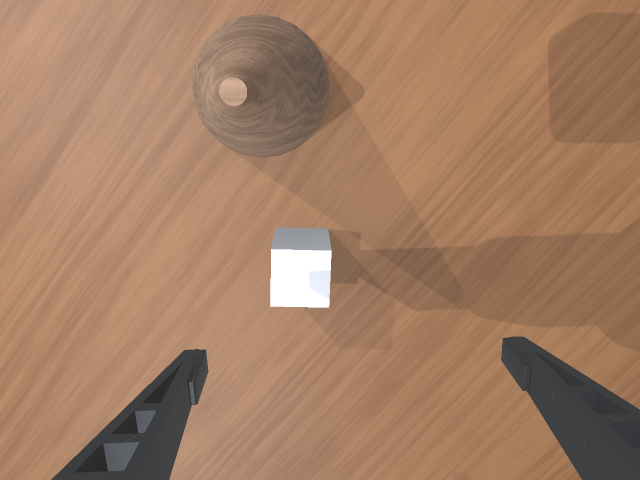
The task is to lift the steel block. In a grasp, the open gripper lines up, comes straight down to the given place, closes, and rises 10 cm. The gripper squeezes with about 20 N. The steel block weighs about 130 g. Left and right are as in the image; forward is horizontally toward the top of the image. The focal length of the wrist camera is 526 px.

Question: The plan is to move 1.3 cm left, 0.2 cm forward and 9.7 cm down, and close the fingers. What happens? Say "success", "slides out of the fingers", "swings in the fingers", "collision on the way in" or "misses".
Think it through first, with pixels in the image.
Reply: Open fingertips: [216, 242] and [390, 235]
Their height above the table: 0.5 cm
Way in: clear.
The fingers overlap it by 2.7 cm from their tips.
Width at the pads: 2.2 cm
Once gripped, the pads press on it head-on.
Weight: about 130 g
Center of mass: [300, 265], 0.9 cm horizontally from the middle of where it's gripped
The pads can hold that.
Answer: success

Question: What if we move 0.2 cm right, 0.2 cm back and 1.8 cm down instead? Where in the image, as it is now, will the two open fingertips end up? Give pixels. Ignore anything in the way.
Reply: [226, 334] and [484, 324]

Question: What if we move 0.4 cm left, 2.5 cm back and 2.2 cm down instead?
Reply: [212, 396] and [455, 386]

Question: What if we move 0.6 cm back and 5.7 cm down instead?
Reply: [237, 296] and [443, 288]

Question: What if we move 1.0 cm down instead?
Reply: [214, 342] and [488, 331]
